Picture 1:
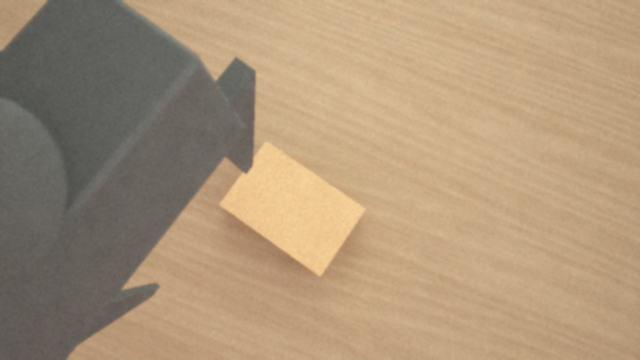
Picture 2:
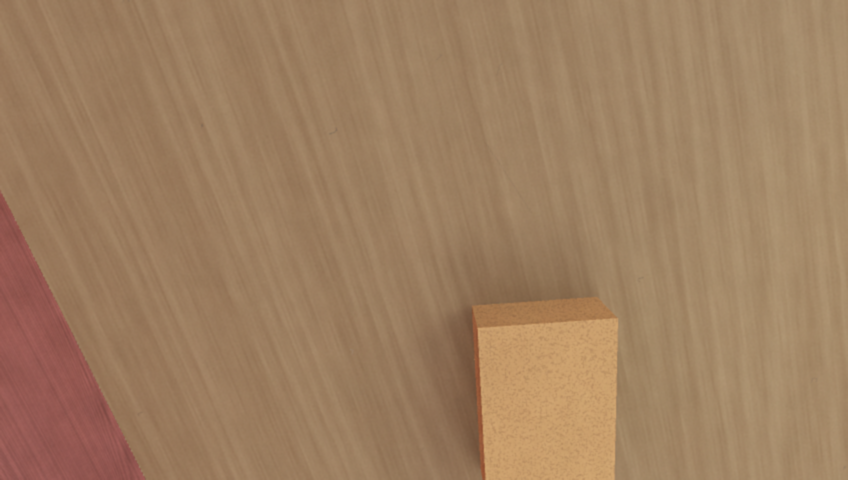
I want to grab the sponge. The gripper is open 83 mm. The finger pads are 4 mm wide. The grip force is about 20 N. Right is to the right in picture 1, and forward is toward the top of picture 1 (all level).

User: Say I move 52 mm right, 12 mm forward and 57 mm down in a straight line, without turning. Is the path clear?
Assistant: Yes
